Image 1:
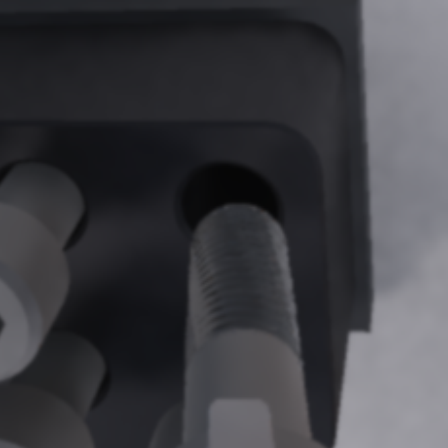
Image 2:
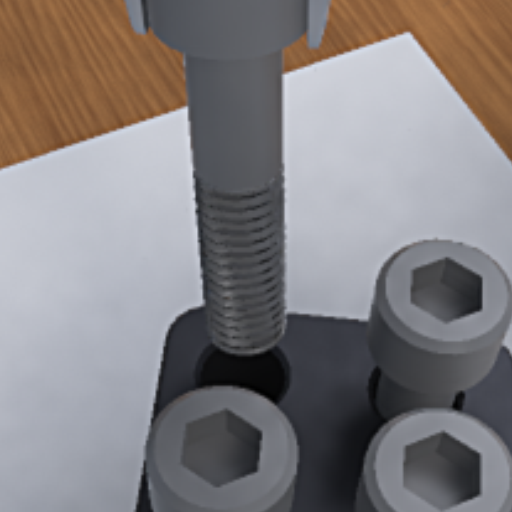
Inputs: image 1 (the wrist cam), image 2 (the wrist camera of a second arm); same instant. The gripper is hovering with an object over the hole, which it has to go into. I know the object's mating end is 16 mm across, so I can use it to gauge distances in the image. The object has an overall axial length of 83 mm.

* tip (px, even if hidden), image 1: (238, 246)
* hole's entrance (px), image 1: (228, 211)
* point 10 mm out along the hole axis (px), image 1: (218, 240)
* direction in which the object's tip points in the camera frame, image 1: [0.00, -0.27, 0.96]
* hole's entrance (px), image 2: (242, 373)
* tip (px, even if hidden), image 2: (246, 328)
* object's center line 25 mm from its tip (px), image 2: (241, 230)
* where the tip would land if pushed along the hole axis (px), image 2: (245, 358)
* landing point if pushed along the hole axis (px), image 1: (249, 212)

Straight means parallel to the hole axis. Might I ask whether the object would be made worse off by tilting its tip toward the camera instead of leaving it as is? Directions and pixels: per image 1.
No

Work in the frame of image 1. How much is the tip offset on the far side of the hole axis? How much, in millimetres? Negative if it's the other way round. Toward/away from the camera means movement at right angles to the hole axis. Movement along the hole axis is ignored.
-1

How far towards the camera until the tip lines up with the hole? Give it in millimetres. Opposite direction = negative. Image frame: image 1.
-1

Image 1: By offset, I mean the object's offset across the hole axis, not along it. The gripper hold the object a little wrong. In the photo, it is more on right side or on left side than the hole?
Right side

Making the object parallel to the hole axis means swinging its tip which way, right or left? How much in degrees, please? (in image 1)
9° right

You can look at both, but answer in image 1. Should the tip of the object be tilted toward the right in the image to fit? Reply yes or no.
yes

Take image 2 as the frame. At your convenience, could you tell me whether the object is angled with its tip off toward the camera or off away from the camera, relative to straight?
Toward

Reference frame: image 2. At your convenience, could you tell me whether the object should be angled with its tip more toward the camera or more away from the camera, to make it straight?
Away
